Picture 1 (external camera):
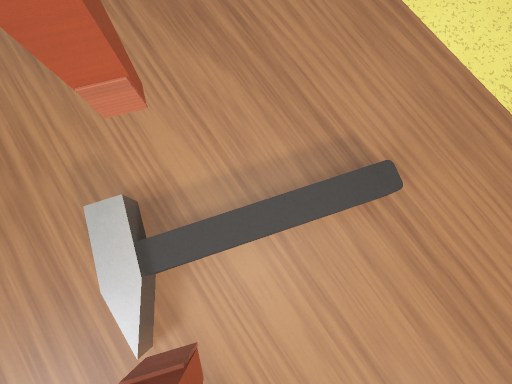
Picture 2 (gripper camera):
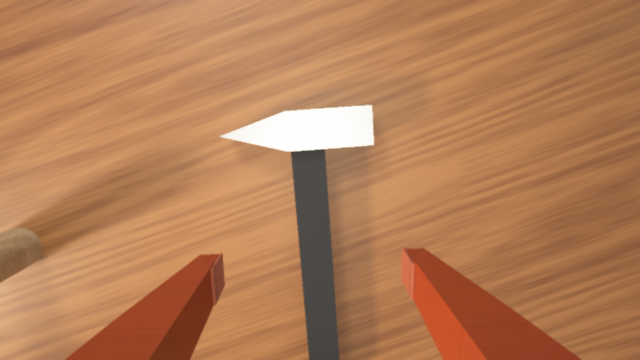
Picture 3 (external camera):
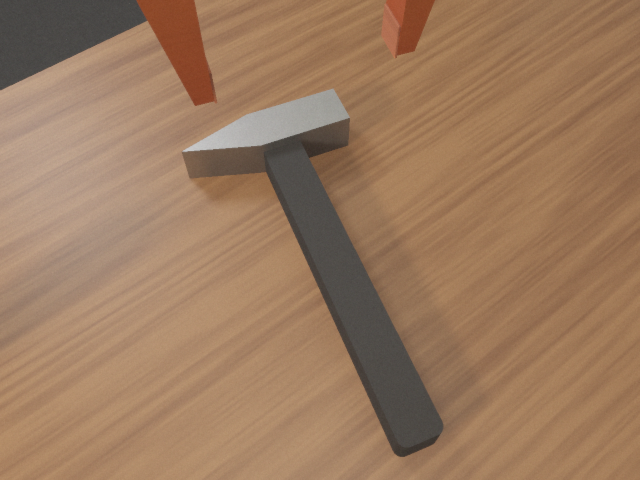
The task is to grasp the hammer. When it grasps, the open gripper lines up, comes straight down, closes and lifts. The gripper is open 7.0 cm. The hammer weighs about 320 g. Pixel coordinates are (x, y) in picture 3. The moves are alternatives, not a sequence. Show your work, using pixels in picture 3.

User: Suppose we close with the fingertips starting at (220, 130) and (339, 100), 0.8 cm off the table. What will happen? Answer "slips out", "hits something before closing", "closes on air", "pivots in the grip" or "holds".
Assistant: Way in: clear.
The fingers overlap it by 1.5 cm from their tips.
They meet a corner or a slope.
That's too steep for friction to hold.
Answer: slips out

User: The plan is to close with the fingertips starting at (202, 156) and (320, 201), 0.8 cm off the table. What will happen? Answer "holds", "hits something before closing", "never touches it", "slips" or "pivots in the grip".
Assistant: Way in: a finger hits the hammer at (191, 147).
Answer: hits something before closing

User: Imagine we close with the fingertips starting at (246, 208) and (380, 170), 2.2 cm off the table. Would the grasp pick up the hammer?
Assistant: Way in: clear.
Between the pads: nothing. They close 0.5 cm short of it.
Answer: No.

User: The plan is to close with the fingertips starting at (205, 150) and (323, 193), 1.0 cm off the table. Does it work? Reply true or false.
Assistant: Way in: a finger hits the hammer at (318, 196).
Answer: false
